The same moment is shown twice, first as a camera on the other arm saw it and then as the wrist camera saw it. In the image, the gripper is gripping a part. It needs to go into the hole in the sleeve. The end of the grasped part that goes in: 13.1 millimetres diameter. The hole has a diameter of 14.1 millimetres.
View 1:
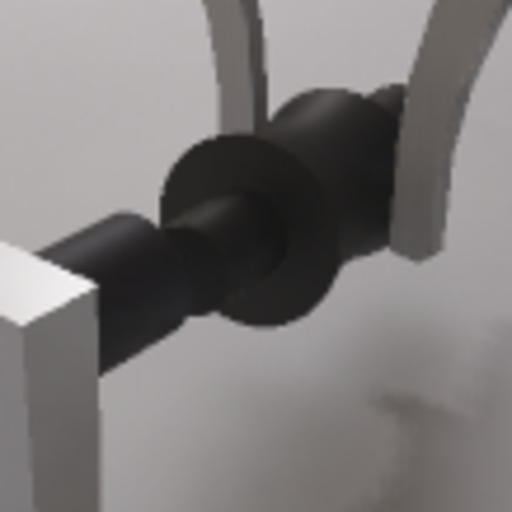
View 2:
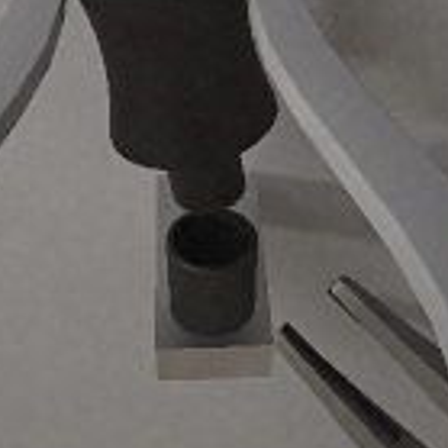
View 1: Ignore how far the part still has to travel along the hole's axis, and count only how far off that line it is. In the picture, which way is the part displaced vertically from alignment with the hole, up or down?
Down
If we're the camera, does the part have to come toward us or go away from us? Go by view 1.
toward us
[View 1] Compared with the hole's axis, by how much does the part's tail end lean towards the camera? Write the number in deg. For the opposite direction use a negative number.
-11
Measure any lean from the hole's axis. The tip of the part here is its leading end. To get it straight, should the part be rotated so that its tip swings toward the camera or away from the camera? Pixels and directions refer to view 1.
Away from the camera
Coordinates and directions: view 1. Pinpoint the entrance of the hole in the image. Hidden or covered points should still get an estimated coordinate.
[142, 273]
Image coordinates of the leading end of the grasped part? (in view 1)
[186, 271]
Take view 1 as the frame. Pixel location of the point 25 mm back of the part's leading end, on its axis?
[273, 215]
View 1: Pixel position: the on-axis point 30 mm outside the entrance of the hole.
[286, 194]
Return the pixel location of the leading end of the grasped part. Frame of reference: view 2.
[210, 191]
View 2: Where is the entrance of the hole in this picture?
[212, 237]
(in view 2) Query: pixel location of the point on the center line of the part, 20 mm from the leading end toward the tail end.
[189, 100]
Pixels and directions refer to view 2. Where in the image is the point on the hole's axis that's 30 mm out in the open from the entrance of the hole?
[211, 111]
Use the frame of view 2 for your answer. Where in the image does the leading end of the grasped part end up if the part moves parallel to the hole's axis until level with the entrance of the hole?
[210, 224]
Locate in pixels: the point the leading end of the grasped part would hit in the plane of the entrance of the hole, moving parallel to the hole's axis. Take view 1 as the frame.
[142, 296]
